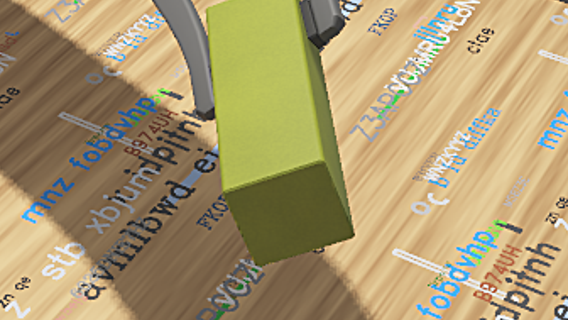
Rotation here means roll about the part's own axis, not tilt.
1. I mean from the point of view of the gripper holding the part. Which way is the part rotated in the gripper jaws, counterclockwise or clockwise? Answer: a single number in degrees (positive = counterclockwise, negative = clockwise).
18.7
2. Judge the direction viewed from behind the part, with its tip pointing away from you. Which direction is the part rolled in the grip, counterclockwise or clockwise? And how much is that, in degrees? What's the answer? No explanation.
18.7 deg counterclockwise
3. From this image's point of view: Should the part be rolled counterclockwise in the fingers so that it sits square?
Yes
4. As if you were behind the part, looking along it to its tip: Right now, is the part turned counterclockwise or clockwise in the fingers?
Counterclockwise
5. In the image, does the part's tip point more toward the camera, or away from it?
Toward
